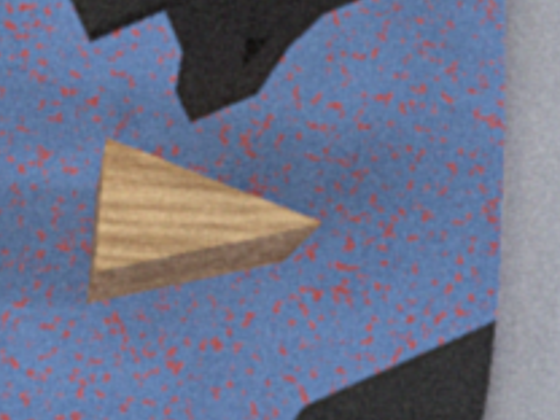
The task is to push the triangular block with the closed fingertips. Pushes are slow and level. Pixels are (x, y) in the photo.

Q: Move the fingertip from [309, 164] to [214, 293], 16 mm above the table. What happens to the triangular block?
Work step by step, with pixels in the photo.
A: In the photo, it goes mostly down.
The center of mass is at [164, 232]. Projected to the push's height, it's at [161, 238].
The push's line passes right of the center of mass.
Pushing down, right of the center of mass, turns it clockwise.
Answer: It slides, and turns clockwise by about 60° (seen from above).
